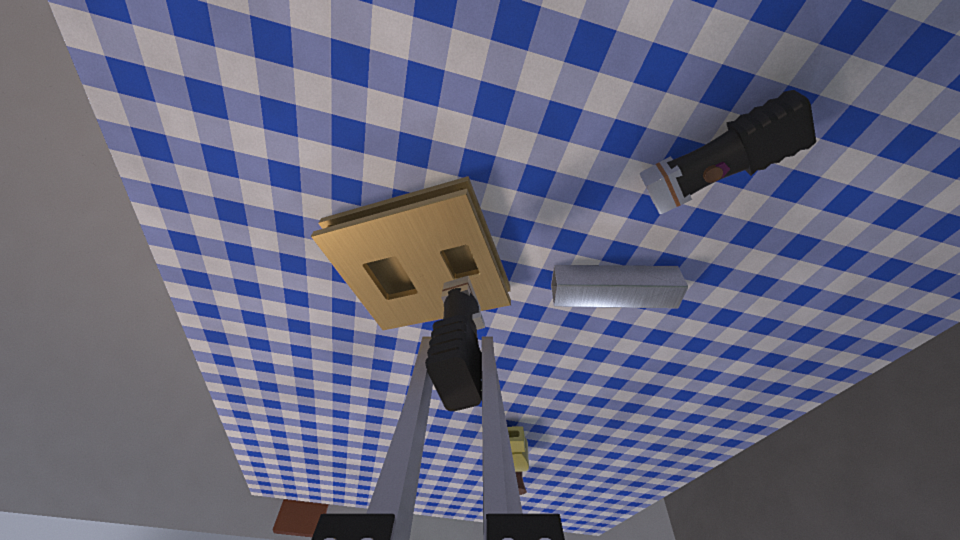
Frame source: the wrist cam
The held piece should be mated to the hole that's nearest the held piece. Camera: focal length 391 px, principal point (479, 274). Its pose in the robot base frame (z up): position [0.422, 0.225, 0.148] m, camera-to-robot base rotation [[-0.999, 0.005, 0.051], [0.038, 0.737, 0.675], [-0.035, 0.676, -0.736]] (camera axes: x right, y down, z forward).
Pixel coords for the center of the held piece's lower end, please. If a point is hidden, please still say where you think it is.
(462, 294)

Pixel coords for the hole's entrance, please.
(460, 263)

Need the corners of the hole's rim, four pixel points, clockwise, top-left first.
(440, 251), (467, 245), (480, 274), (454, 279)

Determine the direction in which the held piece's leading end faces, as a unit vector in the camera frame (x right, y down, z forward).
[0.01, -0.44, 0.90]

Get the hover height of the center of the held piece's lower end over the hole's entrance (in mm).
29

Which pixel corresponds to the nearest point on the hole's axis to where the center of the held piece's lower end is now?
(456, 298)

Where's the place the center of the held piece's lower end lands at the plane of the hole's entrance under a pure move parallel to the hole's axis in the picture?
(465, 259)

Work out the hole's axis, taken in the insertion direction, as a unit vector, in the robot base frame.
[0.00, 0.00, -1.00]

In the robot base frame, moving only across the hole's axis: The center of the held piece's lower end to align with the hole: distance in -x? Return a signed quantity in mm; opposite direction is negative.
-3

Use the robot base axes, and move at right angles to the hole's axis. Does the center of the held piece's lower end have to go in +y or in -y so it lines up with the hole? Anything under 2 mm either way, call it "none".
+y

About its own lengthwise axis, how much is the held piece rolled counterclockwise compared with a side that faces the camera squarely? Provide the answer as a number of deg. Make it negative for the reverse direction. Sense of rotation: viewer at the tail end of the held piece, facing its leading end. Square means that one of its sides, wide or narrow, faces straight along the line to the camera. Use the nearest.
+24

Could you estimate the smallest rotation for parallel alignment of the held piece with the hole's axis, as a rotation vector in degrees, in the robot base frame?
[-16, 2, 0]

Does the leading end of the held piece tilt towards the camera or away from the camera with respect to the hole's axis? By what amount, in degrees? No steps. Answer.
17° away

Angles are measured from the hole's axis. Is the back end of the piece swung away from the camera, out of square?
No

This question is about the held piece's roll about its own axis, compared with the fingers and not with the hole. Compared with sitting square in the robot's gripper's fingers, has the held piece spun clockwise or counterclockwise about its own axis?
Counterclockwise

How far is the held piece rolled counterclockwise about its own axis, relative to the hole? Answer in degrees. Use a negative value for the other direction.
0

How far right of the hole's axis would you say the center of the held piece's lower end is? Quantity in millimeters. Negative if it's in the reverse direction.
+3

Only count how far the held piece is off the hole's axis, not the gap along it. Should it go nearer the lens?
No

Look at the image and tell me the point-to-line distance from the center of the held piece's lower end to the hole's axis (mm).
4
